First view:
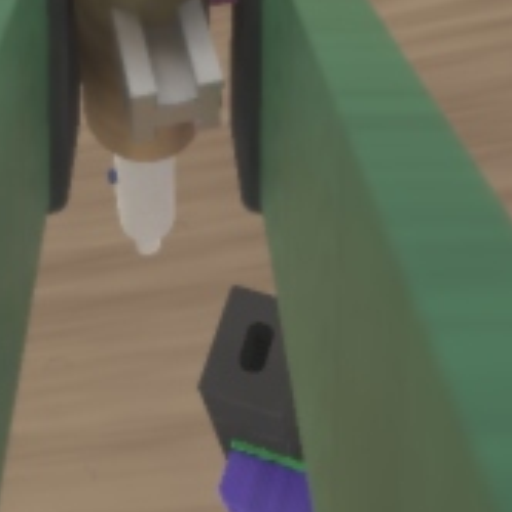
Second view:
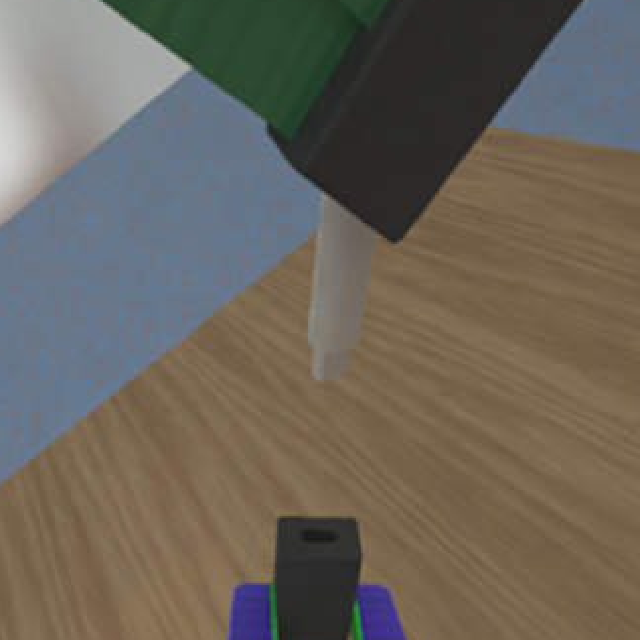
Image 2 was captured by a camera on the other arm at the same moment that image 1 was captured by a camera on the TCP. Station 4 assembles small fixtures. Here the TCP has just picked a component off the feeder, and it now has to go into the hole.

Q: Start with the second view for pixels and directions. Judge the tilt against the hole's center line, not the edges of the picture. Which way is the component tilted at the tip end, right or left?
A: Left
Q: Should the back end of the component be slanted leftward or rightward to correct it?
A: It should be slanted leftward.
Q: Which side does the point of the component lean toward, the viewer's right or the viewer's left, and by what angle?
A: The viewer's left, 2°
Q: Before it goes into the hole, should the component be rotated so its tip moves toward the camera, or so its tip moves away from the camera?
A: It should be rotated so its tip moves toward the camera.
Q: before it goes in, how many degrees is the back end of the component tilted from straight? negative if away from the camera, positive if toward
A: +11°
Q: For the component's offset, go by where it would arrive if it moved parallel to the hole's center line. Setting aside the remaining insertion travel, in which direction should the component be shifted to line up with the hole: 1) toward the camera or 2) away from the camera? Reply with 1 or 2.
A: 1
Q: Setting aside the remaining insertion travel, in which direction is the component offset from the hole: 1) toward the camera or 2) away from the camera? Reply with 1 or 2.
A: 2
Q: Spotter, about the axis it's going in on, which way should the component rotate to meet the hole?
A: Clockwise
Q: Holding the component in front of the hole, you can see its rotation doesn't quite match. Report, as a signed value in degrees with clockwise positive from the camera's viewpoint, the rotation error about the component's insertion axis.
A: -33 degrees
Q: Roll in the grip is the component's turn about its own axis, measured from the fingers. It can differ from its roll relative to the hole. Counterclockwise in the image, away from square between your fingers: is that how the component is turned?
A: Yes
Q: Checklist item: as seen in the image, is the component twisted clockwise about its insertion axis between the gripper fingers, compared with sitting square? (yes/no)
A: No
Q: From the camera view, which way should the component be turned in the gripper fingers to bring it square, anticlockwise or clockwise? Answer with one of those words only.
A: clockwise
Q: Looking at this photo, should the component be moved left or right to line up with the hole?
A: It should be moved right.
